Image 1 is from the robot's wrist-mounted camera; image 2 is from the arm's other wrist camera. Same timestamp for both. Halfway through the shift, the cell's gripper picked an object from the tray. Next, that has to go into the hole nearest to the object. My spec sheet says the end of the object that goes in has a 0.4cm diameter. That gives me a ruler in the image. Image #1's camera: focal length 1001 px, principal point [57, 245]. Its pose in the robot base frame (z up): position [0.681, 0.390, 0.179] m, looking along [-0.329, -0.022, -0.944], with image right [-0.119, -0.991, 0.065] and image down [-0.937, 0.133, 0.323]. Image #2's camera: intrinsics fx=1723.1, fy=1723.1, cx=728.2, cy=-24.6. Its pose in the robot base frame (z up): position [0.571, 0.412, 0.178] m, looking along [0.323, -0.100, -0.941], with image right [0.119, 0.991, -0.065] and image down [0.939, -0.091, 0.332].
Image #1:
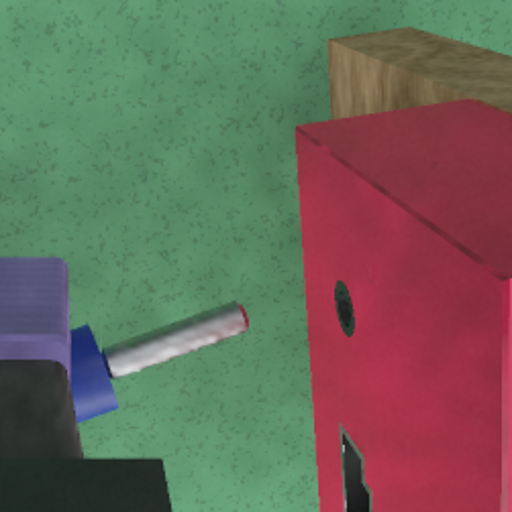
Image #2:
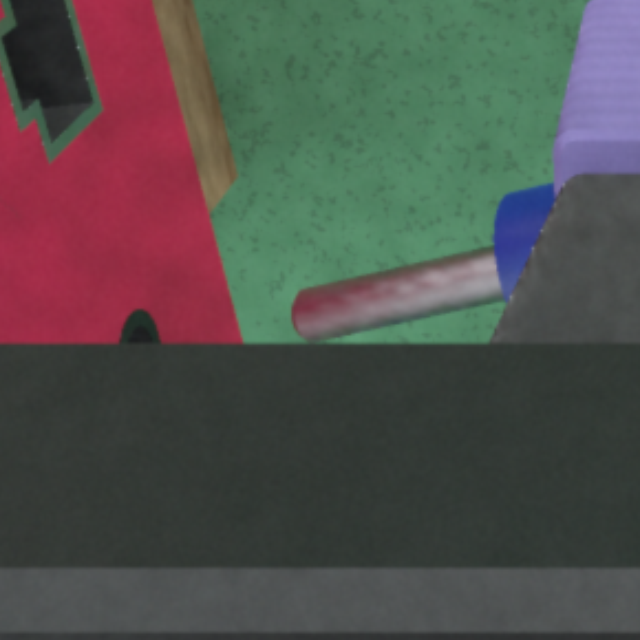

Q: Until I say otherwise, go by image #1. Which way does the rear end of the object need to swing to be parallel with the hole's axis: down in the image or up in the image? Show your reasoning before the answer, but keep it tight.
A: Tip at [244, 314]
20 mm back along its center line: [87, 371]
If it were straight, that would be at [79, 340]
The difference has a component of 31.6 px down in the image
At about 8.41 px/mm, that's 31.6 / 8.41 = 3.8 mm
Its rear end leans asin(3.8 / 20) = 11° that way, so its tip points up in the image
Answer: up

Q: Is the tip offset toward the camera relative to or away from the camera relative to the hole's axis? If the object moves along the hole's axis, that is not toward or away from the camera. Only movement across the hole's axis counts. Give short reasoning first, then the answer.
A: Image #1: tip at [244, 314], hole at [344, 308]
Image #2: tip at [301, 317], hole at [140, 356]
Let g be the gap along the axis, d the offset away from image #1's camera, and s the offset downward in image #1
s ≈ -1.1 mm
In image #1 it looks 11.5 mm out along the axis: 0.96 g + 0.28 d = 11.5
In image #2 it looks -1.7 mm across the axis (down is positive): -0.82 d - 0.58 s = -1.7
Solving: g = 11.1 mm, d = 2.9 mm
Answer: away
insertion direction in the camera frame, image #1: [0.99, -0.15, 0.01]
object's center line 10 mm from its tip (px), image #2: [424, 289]
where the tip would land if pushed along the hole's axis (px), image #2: [155, 331]
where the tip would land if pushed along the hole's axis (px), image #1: [336, 300]

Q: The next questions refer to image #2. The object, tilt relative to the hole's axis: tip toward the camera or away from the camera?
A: away

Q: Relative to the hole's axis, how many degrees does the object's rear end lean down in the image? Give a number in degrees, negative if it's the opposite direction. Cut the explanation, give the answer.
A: -6

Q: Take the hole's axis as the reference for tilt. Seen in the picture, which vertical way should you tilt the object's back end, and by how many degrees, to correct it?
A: Down, 6°
